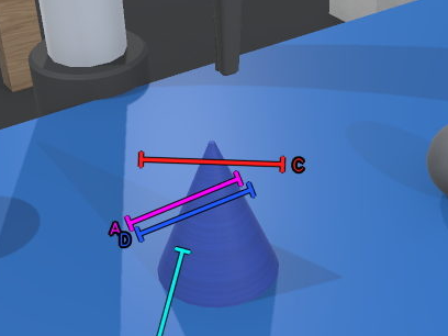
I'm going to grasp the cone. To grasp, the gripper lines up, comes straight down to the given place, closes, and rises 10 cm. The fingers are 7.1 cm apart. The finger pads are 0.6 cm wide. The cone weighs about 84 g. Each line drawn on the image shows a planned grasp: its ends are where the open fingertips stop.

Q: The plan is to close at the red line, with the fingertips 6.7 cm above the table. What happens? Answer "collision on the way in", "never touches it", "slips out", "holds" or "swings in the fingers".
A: holds
